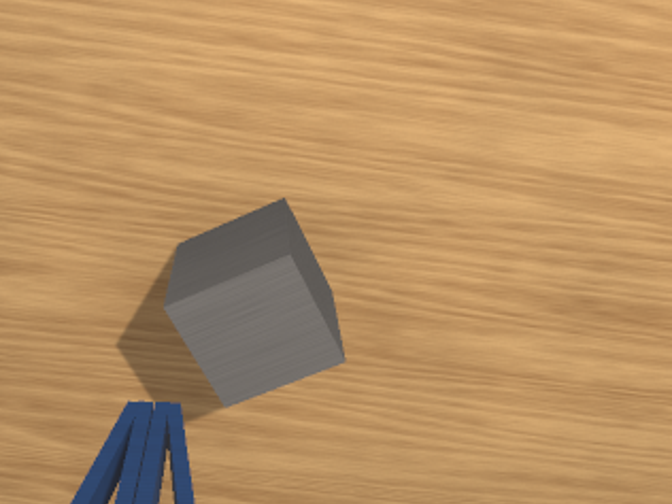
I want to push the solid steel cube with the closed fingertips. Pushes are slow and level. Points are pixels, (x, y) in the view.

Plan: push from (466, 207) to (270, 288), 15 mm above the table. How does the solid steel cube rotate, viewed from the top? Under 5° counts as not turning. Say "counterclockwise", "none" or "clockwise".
none
